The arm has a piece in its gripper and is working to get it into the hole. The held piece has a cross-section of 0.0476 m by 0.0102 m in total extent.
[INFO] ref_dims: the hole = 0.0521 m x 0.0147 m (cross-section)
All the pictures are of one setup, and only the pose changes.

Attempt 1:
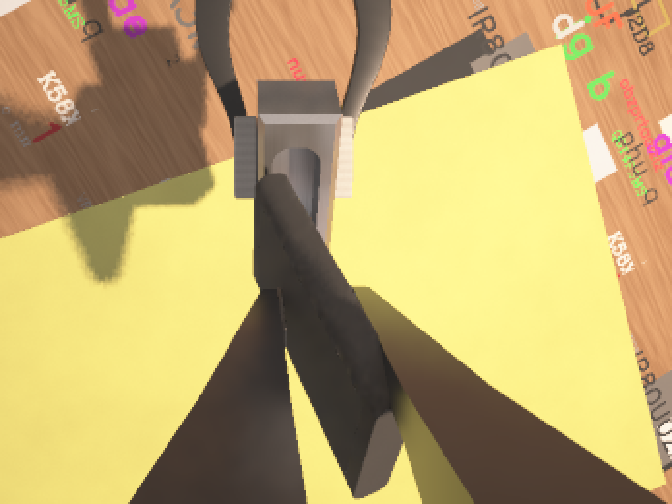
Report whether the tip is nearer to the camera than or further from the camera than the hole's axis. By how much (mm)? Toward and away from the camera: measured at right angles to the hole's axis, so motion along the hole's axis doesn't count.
Nearer, 1.4 mm

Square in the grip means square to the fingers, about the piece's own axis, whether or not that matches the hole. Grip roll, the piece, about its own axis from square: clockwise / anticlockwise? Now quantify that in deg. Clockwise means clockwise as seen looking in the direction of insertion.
Clockwise, 1 deg

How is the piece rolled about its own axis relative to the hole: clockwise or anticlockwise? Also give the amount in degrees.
Anticlockwise, 1 deg

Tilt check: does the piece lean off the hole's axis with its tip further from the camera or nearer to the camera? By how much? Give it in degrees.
Nearer, 9 deg

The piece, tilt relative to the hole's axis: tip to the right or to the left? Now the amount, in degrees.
Left, 19 deg
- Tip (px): [268, 229]
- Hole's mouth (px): [293, 215]
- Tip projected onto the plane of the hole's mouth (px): [268, 213]

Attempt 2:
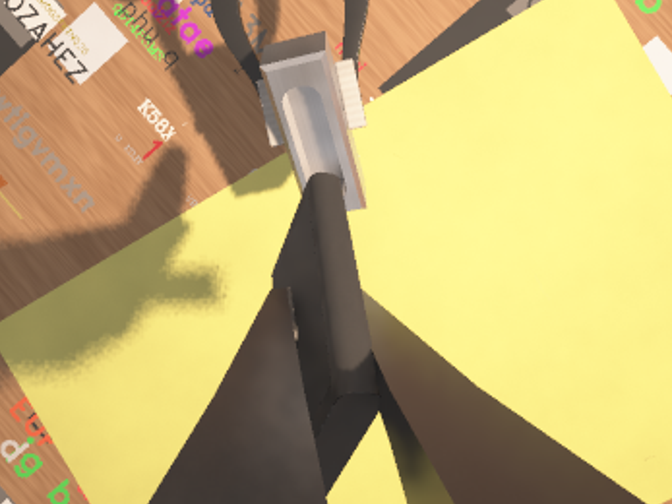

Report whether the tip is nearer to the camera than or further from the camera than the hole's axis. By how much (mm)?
Further, 0.8 mm

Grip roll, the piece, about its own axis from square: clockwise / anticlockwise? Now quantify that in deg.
Clockwise, 15 deg

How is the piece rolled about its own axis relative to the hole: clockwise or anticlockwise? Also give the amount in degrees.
Clockwise, 32 deg

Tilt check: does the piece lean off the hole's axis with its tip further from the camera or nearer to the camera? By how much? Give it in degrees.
Nearer, 5 deg

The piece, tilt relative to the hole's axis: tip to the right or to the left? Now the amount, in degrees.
Left, 7 deg
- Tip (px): [304, 231]
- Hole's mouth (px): [315, 147]
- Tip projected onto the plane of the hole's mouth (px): [309, 149]
